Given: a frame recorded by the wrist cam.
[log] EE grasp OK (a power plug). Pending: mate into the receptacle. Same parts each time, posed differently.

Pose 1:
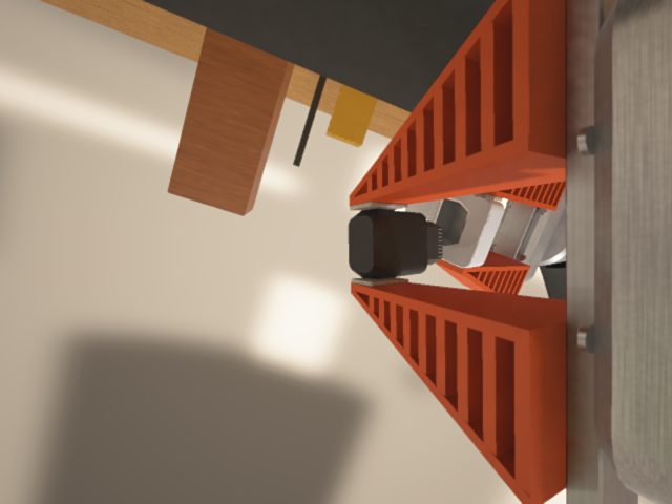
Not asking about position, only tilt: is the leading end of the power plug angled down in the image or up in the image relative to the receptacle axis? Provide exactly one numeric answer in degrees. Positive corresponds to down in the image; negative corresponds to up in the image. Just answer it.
0

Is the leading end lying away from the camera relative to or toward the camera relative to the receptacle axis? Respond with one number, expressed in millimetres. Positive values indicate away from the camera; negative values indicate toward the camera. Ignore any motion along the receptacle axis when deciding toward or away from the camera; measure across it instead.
5

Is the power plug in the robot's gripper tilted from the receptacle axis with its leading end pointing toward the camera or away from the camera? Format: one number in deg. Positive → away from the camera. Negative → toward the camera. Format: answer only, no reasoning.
0

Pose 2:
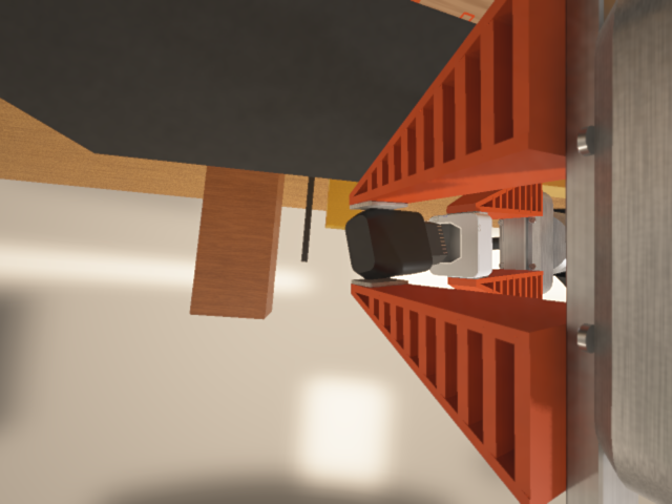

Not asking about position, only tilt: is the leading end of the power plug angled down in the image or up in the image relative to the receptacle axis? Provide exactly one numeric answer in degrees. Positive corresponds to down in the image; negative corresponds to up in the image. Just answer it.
0

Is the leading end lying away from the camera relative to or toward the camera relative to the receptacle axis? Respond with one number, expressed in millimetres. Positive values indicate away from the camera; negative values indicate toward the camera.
-6

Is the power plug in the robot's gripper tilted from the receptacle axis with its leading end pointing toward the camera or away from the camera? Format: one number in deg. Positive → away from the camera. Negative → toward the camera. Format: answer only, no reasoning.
0

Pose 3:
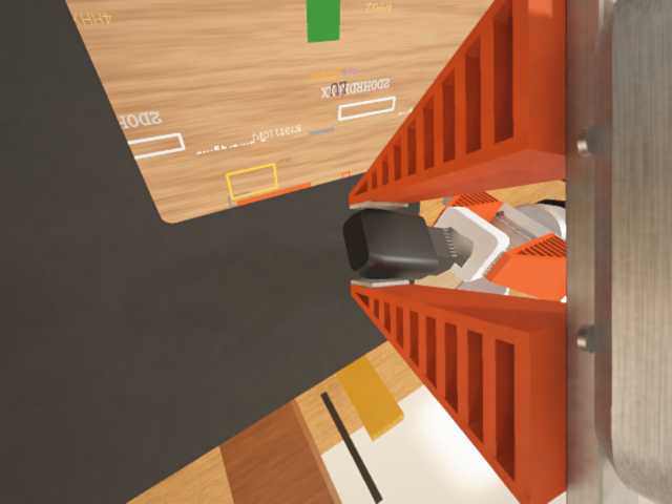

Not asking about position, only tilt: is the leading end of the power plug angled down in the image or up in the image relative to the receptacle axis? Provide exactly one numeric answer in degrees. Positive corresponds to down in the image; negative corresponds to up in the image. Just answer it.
9

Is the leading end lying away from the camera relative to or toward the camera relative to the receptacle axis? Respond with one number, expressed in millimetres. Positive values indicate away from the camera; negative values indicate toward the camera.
-7

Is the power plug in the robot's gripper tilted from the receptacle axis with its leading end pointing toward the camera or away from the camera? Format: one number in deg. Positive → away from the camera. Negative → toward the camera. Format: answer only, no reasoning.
-11

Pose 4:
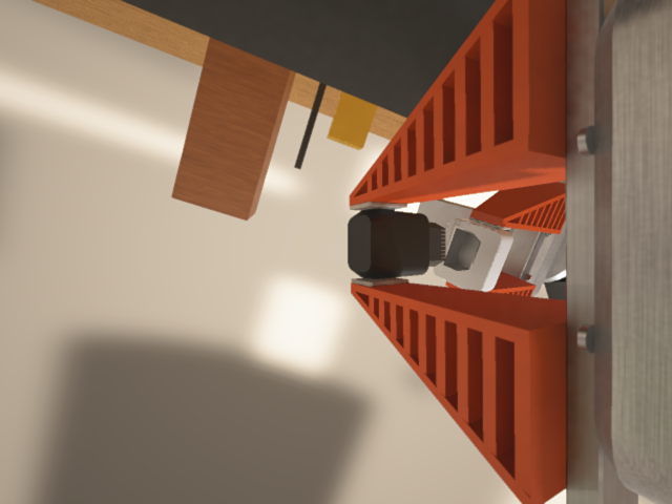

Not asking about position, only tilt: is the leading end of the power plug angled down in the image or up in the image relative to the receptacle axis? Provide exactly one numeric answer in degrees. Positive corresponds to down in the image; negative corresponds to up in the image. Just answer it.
1

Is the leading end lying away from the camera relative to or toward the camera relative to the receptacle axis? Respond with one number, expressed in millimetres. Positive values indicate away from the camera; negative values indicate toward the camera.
2

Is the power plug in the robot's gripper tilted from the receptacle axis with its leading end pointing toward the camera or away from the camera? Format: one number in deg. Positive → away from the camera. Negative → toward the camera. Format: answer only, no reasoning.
-3

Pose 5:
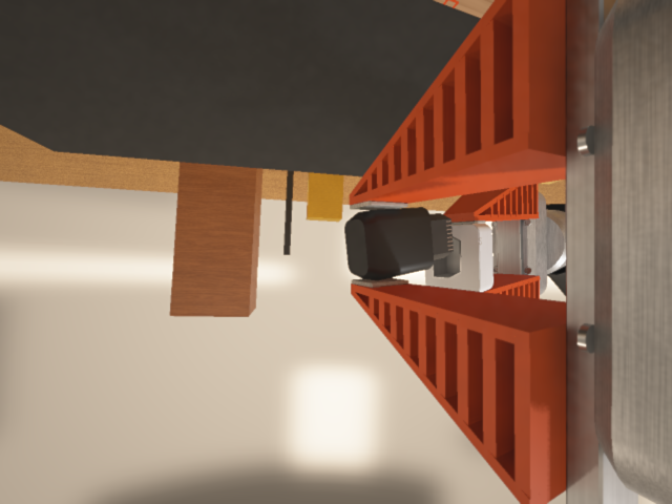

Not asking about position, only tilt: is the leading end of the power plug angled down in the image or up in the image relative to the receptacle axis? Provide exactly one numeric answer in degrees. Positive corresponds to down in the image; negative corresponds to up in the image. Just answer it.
-1

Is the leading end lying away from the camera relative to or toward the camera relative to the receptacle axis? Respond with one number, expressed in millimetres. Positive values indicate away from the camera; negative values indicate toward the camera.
-5

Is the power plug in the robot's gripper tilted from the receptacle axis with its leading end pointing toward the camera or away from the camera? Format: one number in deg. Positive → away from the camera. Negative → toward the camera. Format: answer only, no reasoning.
-11

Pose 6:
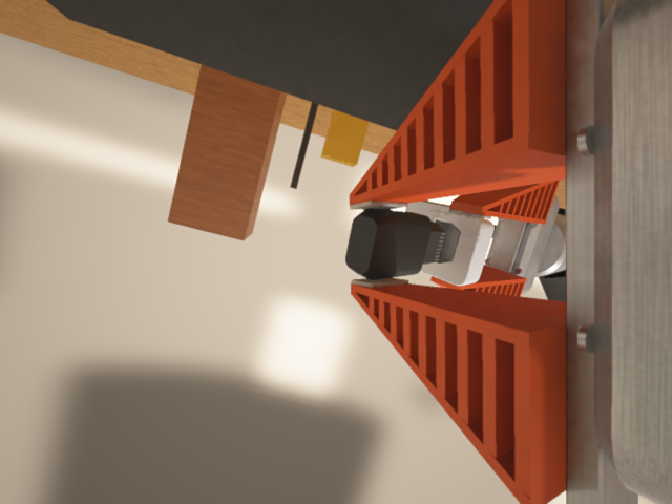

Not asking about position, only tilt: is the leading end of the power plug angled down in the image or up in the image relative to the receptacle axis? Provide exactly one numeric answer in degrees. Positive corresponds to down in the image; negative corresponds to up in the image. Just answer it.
0

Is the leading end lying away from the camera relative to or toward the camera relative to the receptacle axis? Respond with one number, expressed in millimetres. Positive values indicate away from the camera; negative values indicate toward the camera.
0

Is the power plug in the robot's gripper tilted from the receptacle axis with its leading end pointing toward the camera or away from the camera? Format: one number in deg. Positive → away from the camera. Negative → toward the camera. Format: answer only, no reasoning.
0

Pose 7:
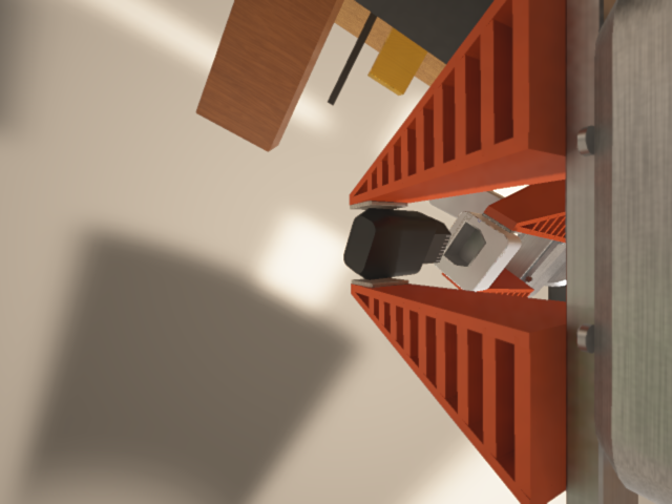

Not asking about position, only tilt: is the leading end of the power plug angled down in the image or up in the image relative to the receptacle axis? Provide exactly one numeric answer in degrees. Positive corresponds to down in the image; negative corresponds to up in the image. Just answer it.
-2

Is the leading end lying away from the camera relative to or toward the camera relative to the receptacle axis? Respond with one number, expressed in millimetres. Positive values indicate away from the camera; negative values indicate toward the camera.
4

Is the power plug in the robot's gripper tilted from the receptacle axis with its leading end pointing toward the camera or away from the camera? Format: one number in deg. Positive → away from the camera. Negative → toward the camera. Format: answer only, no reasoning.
-1
